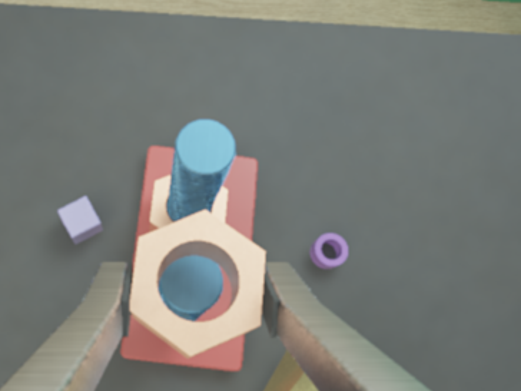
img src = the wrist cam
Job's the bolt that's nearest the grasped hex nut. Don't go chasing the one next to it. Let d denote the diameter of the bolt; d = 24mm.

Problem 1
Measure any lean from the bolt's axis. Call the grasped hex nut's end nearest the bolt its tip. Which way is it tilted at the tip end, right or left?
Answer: right
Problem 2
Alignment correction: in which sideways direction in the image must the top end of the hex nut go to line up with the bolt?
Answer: Right
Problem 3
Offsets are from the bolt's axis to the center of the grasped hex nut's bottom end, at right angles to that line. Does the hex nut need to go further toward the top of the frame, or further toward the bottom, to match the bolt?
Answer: Further toward the top
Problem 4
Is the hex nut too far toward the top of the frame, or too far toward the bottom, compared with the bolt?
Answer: Too far toward the bottom
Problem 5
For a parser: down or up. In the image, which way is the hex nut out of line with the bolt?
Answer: down
